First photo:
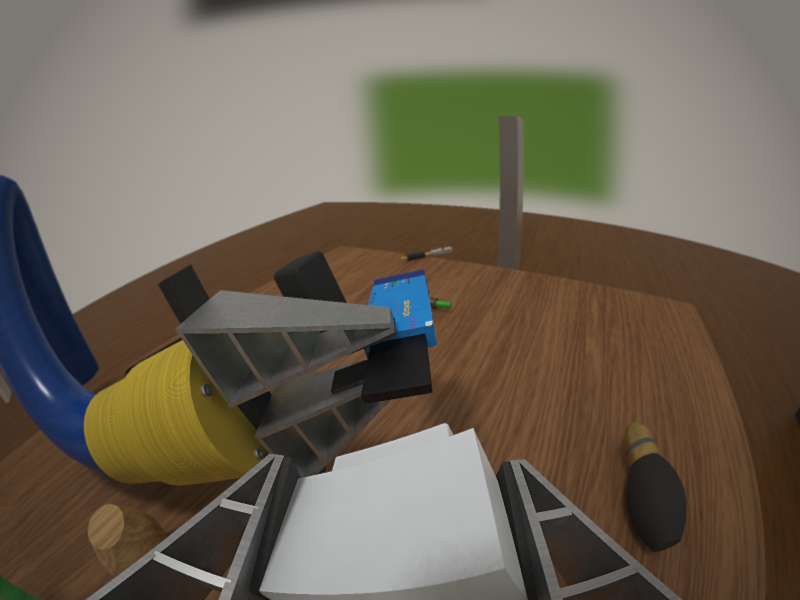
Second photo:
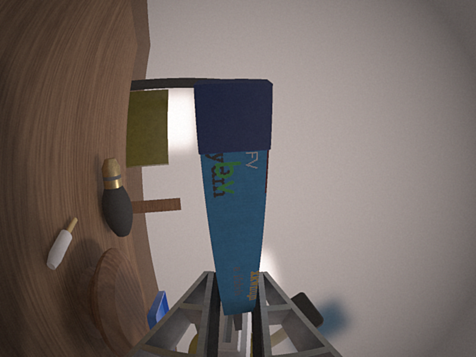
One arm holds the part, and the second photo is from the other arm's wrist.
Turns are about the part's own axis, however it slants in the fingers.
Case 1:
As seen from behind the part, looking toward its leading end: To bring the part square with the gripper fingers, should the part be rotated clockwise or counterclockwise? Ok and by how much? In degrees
25.9° clockwise

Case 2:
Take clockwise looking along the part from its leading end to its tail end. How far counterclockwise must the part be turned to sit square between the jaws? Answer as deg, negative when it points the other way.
25.9
